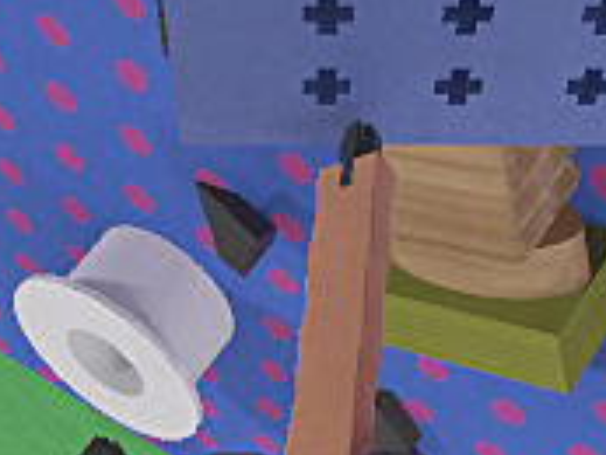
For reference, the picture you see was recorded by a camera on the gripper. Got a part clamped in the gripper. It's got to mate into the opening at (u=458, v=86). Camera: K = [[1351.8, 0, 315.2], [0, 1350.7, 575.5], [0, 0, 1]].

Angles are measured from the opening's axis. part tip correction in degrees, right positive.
-5
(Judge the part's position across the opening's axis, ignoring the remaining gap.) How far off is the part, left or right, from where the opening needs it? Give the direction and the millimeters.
9.3 mm left
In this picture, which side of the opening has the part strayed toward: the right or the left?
It has strayed toward the left.
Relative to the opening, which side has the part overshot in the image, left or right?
Left
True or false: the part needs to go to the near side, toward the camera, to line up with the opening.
True
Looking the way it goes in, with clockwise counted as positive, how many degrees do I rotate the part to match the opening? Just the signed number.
+29
